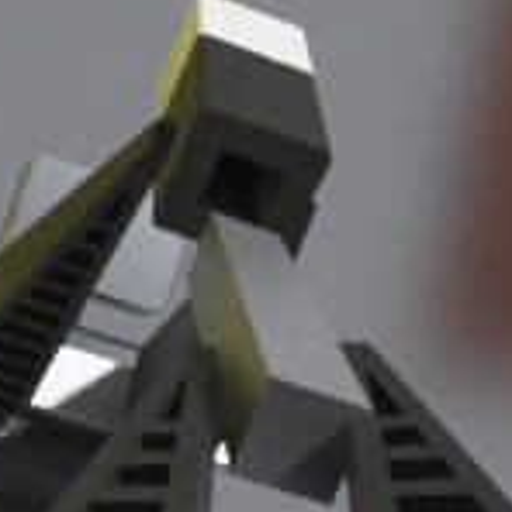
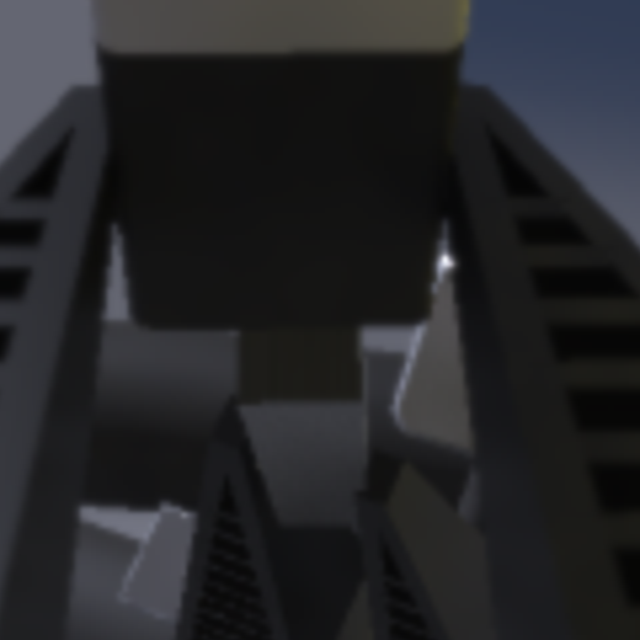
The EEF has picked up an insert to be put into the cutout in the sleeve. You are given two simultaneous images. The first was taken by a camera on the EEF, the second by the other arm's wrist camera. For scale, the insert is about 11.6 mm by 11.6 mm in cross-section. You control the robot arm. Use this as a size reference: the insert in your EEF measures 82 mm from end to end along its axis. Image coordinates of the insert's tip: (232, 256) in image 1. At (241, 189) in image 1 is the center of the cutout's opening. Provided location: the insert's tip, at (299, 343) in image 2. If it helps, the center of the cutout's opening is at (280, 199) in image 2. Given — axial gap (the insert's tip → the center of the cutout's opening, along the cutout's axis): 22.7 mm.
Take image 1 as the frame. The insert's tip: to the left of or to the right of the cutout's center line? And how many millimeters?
2.4 mm left
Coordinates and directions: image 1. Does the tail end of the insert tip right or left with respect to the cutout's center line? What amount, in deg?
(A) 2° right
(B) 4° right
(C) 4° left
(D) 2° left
B
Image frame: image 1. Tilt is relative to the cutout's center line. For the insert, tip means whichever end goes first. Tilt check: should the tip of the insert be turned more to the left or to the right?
right
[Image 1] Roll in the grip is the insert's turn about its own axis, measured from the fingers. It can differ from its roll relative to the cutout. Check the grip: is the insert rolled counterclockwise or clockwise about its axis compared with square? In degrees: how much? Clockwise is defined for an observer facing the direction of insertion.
23° clockwise
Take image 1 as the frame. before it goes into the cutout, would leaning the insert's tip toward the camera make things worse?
no
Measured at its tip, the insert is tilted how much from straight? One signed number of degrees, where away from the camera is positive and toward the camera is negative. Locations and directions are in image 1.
+15°
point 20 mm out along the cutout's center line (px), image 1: (245, 243)
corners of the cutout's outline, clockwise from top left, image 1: (222, 149), (286, 172), (259, 228), (196, 206)
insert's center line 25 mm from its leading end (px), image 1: (247, 297)
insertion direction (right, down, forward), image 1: [-0.03, -0.53, 0.85]
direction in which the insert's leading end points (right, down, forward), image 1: [-0.08, -0.29, 0.95]
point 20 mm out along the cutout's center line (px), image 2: (280, 313)
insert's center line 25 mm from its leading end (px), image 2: (308, 395)
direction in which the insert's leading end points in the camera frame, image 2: [-0.07, -0.34, -0.94]
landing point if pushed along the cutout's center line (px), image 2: (301, 216)
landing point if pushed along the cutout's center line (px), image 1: (228, 194)
